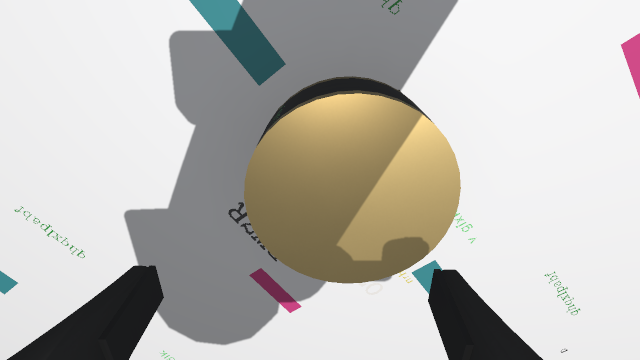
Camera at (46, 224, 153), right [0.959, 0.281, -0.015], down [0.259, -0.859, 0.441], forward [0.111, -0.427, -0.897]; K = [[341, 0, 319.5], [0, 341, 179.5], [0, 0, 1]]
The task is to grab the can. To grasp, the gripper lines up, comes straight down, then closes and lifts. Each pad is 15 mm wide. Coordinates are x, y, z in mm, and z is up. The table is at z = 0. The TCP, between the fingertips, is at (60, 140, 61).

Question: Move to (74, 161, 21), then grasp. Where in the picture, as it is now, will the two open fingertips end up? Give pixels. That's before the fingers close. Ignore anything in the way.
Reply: (237, 187) and (456, 189)

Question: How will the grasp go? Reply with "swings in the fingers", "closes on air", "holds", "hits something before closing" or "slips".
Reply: holds
